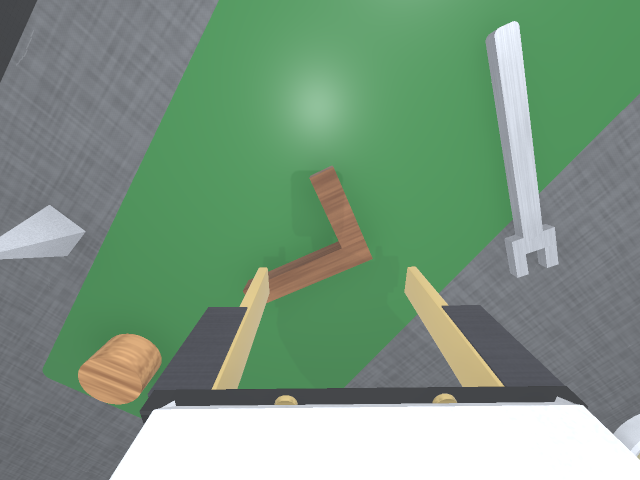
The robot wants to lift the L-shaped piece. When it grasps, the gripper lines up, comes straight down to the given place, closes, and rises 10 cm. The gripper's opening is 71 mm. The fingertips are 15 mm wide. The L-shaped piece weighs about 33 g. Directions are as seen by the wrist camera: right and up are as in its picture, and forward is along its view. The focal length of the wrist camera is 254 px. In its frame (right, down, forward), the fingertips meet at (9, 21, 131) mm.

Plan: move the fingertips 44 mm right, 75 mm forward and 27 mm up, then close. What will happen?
A finger hits the L-shaped piece on the way in.
